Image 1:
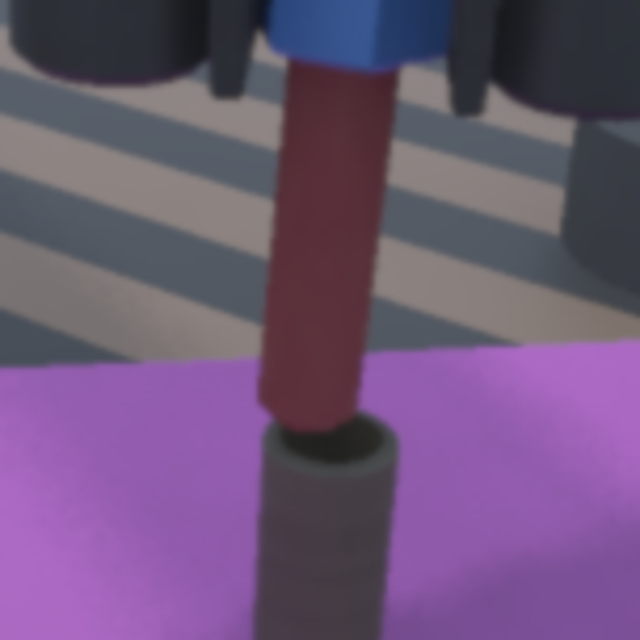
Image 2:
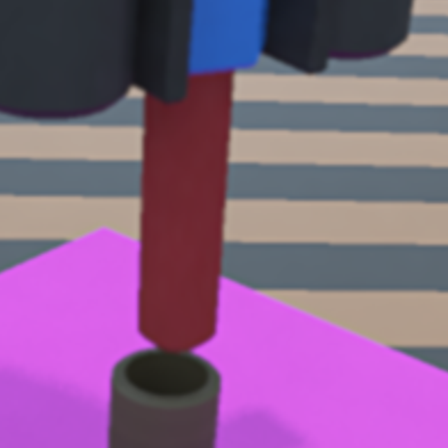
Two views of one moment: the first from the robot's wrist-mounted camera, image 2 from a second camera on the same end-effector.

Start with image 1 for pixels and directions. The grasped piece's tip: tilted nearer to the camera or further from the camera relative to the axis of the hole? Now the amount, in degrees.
nearer, 1°

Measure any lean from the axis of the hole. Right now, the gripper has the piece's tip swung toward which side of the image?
Left

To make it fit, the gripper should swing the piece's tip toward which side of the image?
Right

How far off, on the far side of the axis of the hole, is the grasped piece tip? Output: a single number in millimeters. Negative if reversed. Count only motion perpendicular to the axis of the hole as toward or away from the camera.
-1.4

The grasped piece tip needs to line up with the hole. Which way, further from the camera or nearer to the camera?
further
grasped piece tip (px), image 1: (306, 413)
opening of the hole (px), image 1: (331, 435)
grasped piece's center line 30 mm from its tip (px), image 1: (348, 24)
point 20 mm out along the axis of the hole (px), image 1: (349, 195)
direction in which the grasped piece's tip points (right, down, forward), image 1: [-0.10, 0.86, 0.50]
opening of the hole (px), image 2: (166, 373)
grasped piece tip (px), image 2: (176, 337)
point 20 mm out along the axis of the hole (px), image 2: (180, 180)
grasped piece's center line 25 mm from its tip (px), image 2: (188, 90)
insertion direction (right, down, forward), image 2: [-0.06, 0.86, 0.51]
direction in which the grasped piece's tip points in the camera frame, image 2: [-0.04, 0.84, 0.54]
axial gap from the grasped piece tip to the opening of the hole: 2.7 mm
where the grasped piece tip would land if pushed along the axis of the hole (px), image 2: (174, 360)
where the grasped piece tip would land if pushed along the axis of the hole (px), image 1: (304, 443)
